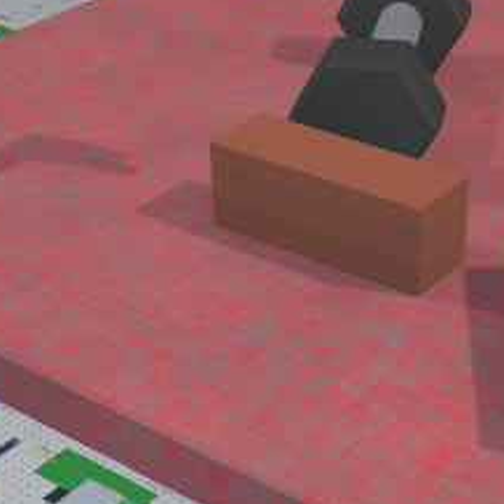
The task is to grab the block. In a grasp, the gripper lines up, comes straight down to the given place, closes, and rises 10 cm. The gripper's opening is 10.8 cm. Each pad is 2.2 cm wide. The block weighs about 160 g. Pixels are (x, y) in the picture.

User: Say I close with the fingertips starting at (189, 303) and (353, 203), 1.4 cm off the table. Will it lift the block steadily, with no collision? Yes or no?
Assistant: No
